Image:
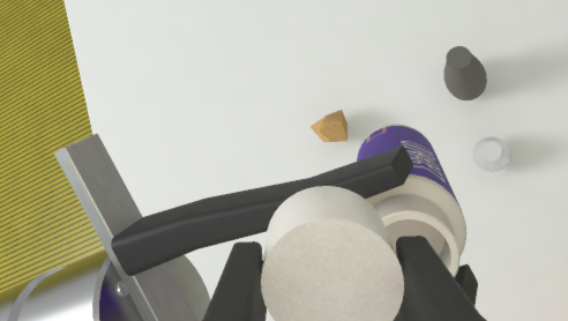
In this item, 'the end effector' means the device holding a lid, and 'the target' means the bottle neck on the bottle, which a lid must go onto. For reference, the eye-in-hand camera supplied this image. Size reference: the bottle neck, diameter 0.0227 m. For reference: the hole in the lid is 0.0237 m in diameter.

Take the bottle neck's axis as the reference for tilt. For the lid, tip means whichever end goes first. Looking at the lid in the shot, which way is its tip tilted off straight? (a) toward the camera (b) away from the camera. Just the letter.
a
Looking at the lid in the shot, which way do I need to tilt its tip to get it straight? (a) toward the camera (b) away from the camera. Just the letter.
b
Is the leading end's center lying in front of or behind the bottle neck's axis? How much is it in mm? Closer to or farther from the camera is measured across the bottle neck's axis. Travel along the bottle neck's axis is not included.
in front, 6.0 mm
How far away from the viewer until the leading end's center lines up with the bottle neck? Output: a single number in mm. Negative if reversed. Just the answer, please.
6.0
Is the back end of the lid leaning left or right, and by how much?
Right, 7.3°
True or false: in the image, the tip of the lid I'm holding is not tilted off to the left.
False
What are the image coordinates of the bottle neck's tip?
[410, 256]
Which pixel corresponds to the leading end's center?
[326, 242]
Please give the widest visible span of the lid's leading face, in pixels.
121 px
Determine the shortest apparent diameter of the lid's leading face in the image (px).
112 px
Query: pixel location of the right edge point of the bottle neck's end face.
[458, 259]
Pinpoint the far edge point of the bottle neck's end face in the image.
[409, 297]
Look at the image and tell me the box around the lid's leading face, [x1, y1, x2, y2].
[266, 185, 387, 298]
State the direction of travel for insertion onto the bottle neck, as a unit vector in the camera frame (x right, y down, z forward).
[0.25, -0.16, 0.96]
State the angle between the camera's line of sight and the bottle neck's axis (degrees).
22.6°
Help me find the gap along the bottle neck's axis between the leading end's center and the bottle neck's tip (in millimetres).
10.7 mm
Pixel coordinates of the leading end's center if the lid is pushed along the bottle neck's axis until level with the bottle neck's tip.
[329, 227]
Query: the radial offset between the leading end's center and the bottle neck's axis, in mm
20.4 mm
